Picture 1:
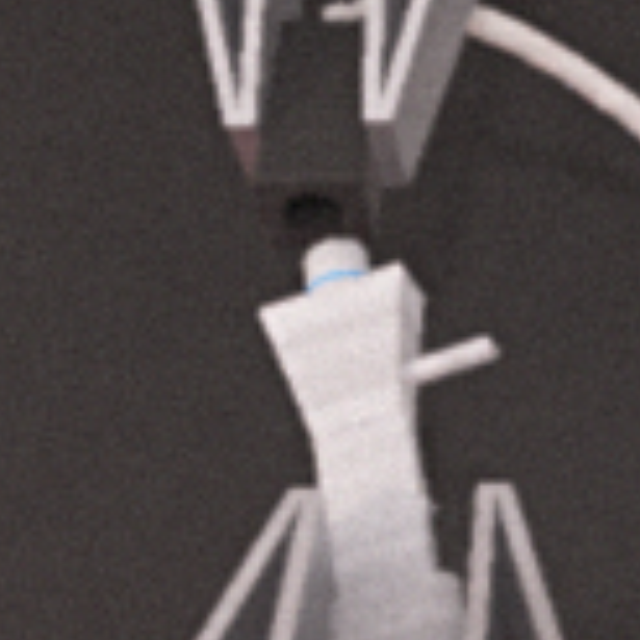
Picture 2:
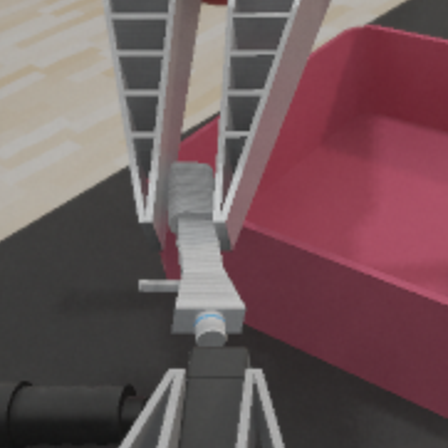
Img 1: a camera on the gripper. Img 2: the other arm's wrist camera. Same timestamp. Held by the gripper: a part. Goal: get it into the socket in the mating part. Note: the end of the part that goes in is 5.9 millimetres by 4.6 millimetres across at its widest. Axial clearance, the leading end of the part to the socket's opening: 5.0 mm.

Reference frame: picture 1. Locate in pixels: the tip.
(335, 257)
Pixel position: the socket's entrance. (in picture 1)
(314, 215)
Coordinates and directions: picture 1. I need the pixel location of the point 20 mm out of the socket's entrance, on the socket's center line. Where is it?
(290, 377)
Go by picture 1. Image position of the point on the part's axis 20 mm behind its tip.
(364, 439)
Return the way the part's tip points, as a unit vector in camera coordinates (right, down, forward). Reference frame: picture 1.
[-0.24, -0.79, 0.57]
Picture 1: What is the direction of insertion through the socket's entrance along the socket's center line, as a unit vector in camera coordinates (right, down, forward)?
[-0.03, -0.70, 0.71]
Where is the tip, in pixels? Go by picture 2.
(211, 340)
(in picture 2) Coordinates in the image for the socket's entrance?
(221, 361)
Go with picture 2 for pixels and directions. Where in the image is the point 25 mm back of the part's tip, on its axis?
(199, 254)
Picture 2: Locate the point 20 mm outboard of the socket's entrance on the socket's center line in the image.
(230, 275)
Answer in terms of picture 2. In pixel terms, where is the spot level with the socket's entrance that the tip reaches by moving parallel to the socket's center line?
(208, 363)
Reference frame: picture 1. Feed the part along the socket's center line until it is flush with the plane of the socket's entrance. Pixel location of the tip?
(340, 219)
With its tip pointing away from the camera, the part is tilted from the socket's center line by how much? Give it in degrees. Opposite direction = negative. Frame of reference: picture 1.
-6
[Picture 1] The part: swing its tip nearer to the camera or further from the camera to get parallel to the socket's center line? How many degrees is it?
6 degrees further
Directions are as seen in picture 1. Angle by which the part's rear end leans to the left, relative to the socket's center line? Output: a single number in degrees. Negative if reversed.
-14
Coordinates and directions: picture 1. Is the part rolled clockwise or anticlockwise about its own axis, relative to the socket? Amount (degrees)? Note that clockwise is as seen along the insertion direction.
Can't tell exactly from this view: probably between 2 degrees anticlockwise and 33 degrees anticlockwise. A closer look or another angle would help.
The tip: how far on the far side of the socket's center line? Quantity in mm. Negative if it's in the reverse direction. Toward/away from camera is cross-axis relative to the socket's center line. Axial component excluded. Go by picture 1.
+0.1
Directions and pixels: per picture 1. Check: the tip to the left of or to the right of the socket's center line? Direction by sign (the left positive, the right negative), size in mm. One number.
-2.6
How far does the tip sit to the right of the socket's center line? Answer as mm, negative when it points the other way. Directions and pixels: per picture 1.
+2.6
